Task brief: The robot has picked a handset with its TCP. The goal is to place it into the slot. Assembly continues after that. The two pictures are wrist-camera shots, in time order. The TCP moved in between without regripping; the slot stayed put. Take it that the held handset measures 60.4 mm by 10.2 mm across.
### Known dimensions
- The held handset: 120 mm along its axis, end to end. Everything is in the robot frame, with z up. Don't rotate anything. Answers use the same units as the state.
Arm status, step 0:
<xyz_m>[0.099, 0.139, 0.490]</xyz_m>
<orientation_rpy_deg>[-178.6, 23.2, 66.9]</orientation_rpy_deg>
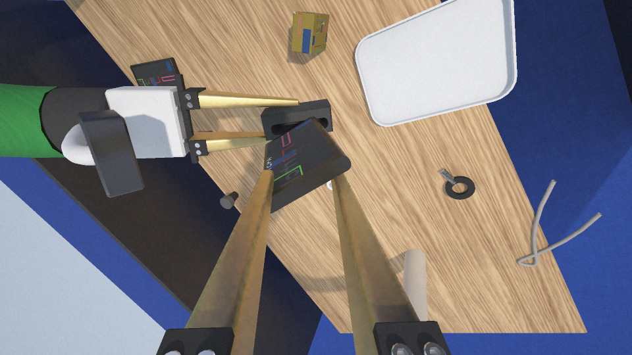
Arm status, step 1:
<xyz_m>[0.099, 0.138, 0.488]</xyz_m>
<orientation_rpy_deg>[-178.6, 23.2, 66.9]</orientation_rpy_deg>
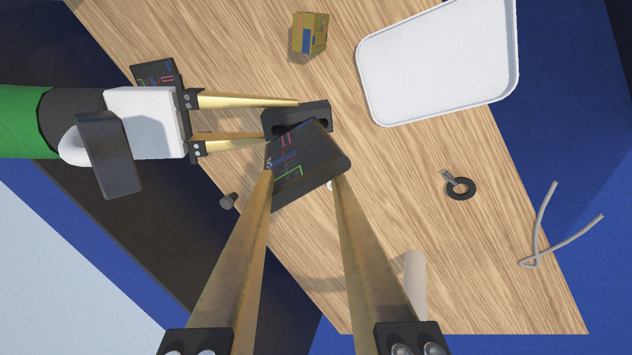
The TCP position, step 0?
[0.099, 0.139, 0.490]
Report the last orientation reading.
[-178.6, 23.2, 66.9]
